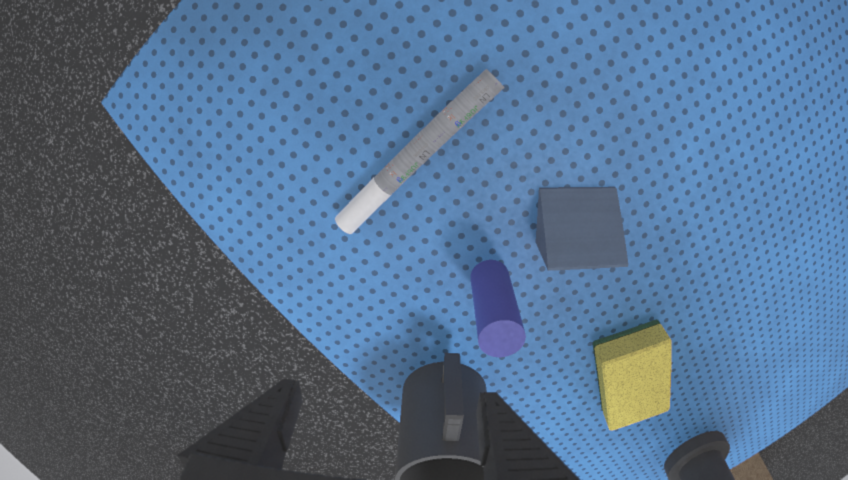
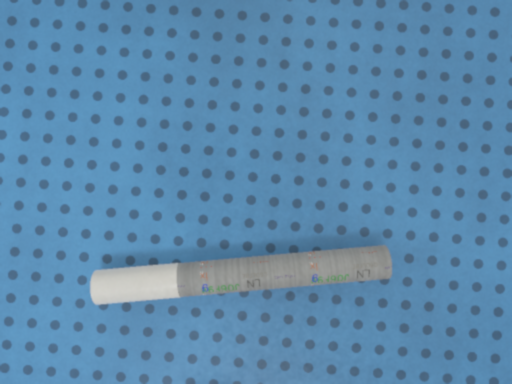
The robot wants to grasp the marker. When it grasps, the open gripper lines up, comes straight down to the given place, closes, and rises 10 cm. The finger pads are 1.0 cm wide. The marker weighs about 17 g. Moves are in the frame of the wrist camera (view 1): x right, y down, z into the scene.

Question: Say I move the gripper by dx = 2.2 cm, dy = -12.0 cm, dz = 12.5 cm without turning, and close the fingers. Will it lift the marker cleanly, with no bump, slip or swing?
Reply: No.

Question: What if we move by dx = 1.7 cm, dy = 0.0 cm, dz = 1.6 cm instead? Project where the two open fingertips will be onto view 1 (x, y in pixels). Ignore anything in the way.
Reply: [356, 379] and [517, 385]

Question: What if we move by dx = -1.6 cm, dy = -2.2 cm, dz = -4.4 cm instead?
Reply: [190, 358] and [432, 383]

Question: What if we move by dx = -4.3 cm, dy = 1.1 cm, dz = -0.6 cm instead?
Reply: [188, 413] and [348, 438]

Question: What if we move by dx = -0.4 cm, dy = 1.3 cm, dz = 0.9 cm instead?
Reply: [300, 414] and [463, 426]
